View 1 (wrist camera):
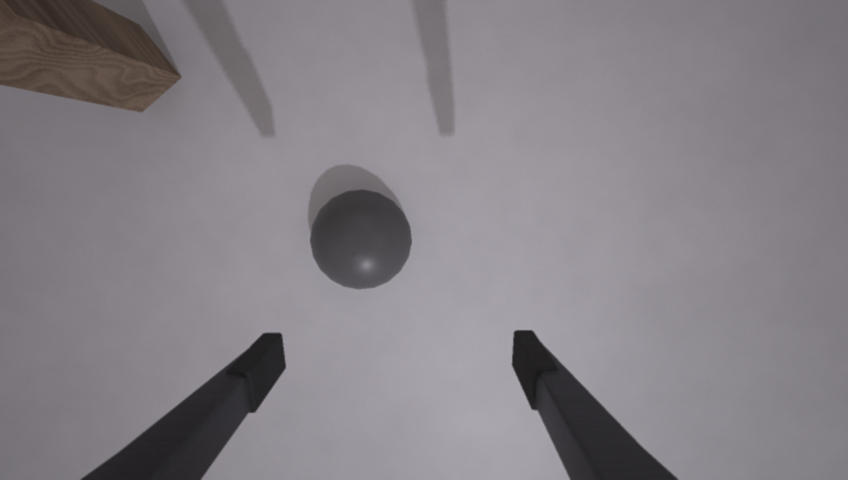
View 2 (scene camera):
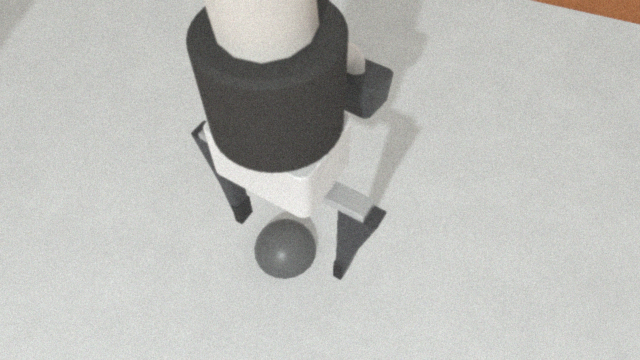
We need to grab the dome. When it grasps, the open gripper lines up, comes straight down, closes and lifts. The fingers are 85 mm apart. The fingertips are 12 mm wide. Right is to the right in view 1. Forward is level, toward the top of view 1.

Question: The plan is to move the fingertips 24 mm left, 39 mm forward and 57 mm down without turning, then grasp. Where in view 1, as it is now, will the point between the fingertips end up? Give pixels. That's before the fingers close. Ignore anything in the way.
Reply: (360, 222)

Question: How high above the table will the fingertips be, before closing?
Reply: 25 mm

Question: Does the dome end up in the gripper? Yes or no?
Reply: No

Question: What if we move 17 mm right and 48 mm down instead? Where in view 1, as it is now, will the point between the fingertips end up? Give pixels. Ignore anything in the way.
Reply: (438, 297)

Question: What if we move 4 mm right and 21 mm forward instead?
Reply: (407, 296)

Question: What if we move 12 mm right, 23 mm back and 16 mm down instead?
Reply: (430, 375)

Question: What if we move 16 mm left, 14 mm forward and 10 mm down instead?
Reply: (358, 302)

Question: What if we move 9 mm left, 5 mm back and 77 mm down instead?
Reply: (393, 287)

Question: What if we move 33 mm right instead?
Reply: (486, 349)

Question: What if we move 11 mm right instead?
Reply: (429, 349)
